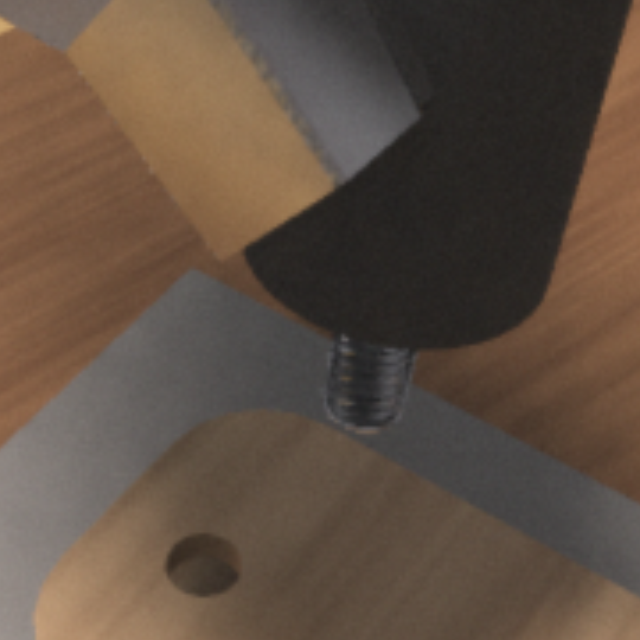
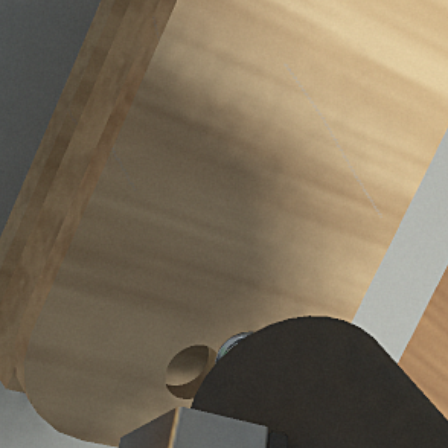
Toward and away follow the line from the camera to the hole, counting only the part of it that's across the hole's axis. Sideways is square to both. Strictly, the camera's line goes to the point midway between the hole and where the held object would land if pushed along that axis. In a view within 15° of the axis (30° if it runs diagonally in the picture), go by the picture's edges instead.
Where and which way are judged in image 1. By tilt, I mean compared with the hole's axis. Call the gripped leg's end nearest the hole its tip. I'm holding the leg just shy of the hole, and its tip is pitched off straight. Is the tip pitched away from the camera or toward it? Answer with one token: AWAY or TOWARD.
TOWARD
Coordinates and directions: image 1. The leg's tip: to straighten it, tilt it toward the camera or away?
Away, by 5.3°.
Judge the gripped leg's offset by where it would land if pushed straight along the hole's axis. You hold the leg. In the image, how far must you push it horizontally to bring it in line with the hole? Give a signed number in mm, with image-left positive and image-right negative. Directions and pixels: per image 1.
+15.5 mm
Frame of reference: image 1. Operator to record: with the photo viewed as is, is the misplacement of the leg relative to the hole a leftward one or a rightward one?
Rightward
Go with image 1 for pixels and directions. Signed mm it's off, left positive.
-15.5 mm
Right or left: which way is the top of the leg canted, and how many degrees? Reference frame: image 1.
Right, 3.4 degrees
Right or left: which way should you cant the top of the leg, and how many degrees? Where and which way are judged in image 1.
Left, 3.4 degrees
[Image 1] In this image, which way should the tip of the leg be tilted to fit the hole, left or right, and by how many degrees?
Right, 3.4 degrees
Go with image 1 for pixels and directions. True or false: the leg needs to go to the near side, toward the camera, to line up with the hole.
True
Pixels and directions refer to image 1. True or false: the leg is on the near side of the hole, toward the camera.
False
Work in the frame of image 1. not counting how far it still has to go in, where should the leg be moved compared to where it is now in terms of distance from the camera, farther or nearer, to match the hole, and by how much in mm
nearer, 2.2 mm
